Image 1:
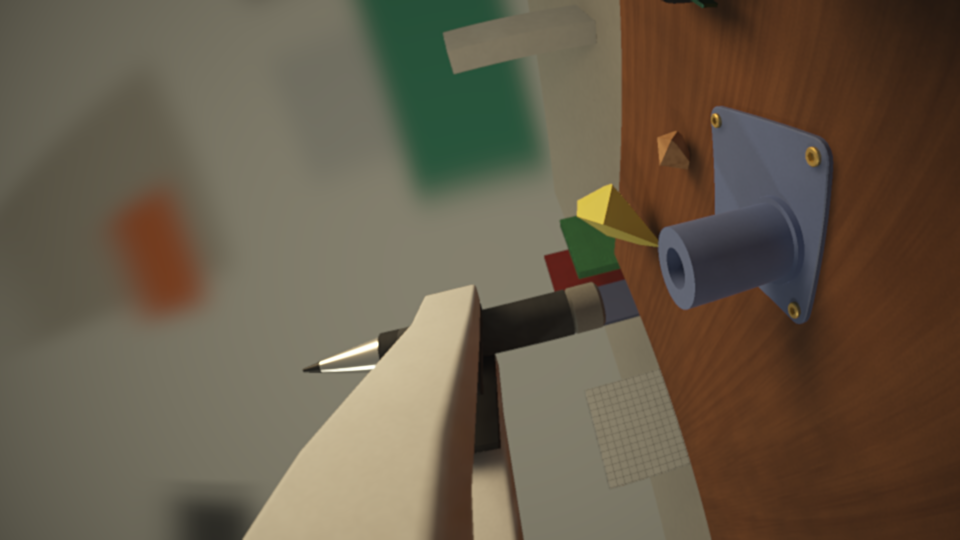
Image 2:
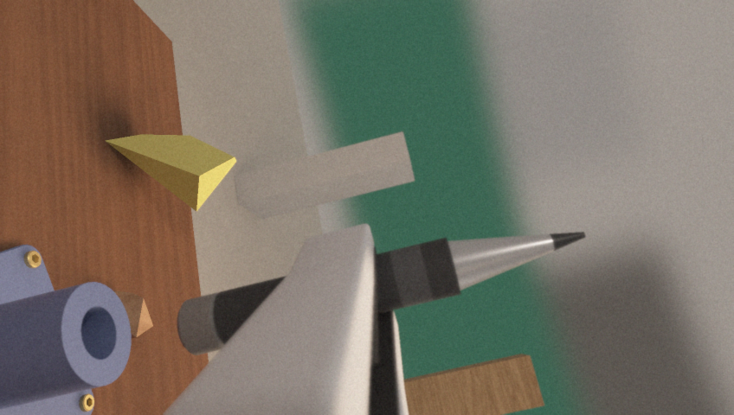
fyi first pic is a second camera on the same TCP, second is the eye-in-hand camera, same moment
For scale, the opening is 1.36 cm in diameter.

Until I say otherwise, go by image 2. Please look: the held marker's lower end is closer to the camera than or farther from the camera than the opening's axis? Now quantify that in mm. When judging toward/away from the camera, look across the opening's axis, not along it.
Closer, 8.3 mm

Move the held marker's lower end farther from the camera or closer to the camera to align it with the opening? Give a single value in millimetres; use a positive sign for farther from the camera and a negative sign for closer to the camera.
8.3

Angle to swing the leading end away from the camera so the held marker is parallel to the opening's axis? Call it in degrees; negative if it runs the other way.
0

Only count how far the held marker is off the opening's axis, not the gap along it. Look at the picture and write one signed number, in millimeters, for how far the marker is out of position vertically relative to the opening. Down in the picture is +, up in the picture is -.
+3.9 mm
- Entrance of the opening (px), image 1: [675, 268]
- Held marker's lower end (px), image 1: [600, 303]
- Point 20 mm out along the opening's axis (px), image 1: [616, 284]
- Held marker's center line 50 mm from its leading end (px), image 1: [428, 345]
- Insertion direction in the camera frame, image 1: [0.97, -0.24, -0.08]
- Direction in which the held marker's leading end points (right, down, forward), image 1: [0.97, -0.24, -0.08]
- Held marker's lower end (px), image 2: [189, 327]
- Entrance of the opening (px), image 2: [99, 332]
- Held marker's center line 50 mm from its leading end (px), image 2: [396, 279]
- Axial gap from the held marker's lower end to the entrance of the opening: 28.1 mm
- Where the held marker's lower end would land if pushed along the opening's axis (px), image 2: [79, 353]
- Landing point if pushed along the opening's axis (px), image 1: [688, 279]

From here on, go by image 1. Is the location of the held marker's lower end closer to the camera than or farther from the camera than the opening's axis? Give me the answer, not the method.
Closer

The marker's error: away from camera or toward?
Toward the camera.
